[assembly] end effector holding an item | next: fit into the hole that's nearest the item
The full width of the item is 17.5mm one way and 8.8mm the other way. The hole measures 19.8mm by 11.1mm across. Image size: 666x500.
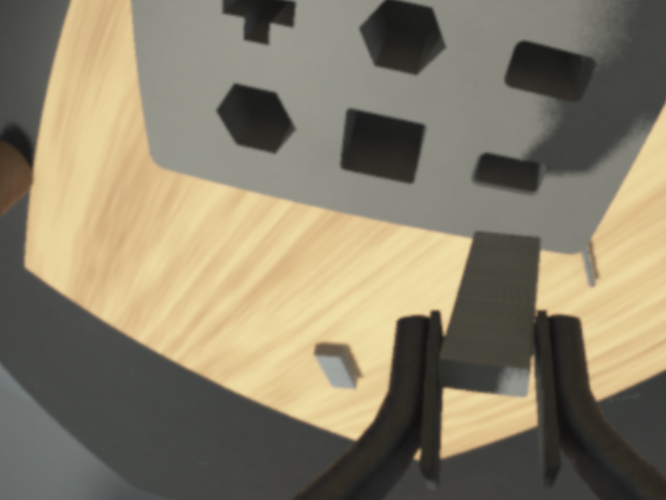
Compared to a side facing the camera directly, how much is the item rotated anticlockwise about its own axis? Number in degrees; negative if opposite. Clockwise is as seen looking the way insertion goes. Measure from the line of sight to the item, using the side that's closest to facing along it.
+5.1
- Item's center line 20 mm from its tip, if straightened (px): [509, 311]
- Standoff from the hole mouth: 22.5 mm

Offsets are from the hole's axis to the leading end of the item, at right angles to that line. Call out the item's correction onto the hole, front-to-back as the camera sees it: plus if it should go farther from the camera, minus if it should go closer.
-5.7 mm

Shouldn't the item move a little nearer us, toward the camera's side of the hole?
Yes
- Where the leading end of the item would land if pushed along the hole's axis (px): [504, 189]
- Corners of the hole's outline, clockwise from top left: [481, 153], [549, 167], [537, 194], [472, 182]
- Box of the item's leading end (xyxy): [473, 230, 542, 264]

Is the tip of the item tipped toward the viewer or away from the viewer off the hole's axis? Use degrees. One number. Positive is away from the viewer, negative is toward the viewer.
+14.3

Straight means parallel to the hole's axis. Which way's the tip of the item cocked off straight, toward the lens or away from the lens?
Away

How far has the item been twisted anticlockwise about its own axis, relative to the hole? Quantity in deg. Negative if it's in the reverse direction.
+13.7

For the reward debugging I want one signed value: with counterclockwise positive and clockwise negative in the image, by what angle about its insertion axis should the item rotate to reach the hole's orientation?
-13.7°

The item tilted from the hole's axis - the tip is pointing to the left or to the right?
Right
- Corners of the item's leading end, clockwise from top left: [473, 230], [542, 237], [539, 264], [473, 258]
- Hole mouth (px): [510, 174]
